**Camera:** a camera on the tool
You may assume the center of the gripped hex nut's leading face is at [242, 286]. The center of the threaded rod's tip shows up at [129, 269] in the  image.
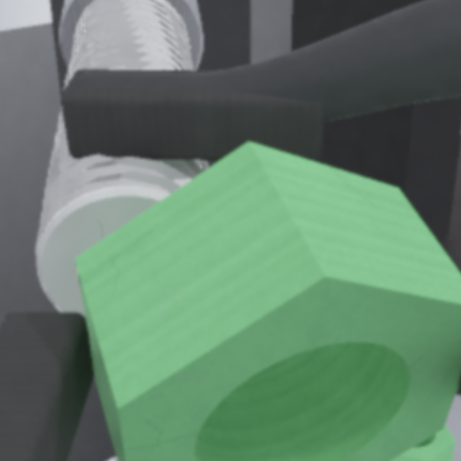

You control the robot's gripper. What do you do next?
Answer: Tilt the gripped hex nut's back end 13 degrees left and 11 degrees closer to the camera, pivoting on its leading end. Shift the gripped hex nut 14 mm left and 1 mm farther from the camera. Then guide it straight on.
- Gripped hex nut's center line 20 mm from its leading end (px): [304, 417]
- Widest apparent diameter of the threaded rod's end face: 173 px
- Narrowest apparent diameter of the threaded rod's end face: 139 px
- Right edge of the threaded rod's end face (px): [214, 262]
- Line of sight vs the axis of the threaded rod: 35 degrees
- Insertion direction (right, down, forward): [-0.14, -0.56, 0.82]
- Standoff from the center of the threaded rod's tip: 6 mm
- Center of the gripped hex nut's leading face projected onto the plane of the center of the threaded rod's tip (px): [237, 257]
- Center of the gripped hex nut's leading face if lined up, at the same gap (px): [129, 299]
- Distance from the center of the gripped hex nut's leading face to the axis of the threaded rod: 14 mm
